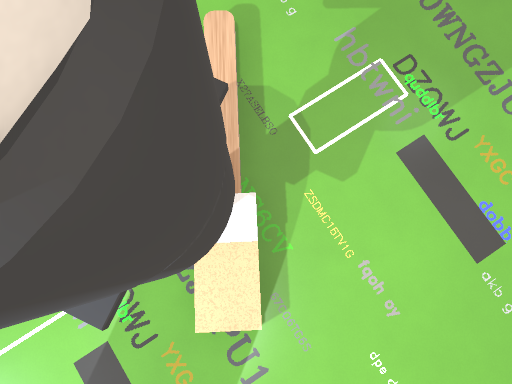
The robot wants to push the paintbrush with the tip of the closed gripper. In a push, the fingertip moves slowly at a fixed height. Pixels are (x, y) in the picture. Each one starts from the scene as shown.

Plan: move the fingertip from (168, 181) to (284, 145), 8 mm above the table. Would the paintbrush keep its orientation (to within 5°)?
No.

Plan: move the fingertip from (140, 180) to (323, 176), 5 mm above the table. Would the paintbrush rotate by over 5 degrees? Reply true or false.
true

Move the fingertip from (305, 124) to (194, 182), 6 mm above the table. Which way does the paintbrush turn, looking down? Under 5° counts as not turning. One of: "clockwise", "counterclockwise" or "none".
counterclockwise

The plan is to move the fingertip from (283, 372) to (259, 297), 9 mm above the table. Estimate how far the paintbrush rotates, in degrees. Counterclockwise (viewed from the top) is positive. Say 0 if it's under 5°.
0

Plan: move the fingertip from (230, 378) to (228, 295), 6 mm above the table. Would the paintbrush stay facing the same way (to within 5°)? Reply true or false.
true

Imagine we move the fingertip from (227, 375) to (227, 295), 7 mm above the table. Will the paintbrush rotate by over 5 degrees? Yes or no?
No
